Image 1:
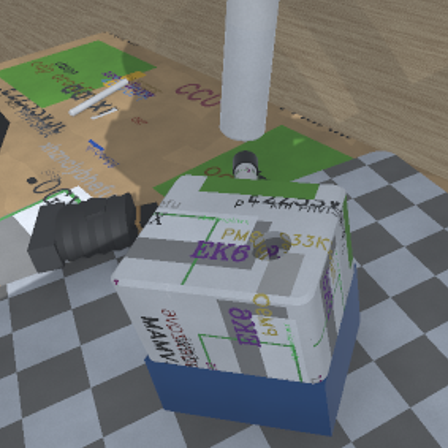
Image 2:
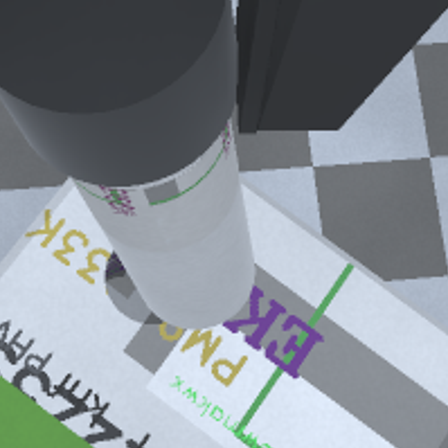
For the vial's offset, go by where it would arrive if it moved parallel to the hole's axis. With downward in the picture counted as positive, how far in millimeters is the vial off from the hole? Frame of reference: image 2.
+9 mm
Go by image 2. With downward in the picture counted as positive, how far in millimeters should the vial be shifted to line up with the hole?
-9 mm
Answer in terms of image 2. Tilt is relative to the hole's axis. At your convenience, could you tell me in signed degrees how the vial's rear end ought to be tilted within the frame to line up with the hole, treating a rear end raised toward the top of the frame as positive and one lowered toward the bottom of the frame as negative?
-2°
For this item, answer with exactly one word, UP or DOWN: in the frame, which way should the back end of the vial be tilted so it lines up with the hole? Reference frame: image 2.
DOWN
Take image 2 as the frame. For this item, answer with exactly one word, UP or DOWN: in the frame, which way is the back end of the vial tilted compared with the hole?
UP
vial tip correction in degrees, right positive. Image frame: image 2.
-15
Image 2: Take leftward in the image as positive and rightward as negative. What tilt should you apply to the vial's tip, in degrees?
15°
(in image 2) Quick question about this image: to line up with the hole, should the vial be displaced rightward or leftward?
It should be displaced rightward.
